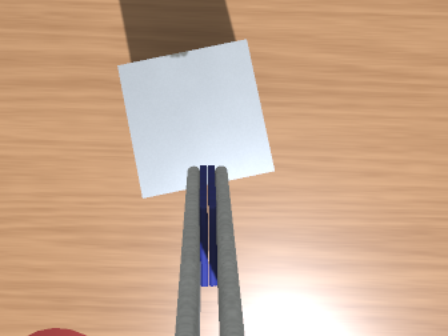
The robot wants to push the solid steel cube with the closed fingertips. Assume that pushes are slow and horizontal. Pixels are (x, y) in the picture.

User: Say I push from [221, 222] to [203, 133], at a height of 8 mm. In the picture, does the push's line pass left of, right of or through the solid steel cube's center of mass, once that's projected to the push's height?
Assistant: Through it

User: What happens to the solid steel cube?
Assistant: It slides along with almost no turn.
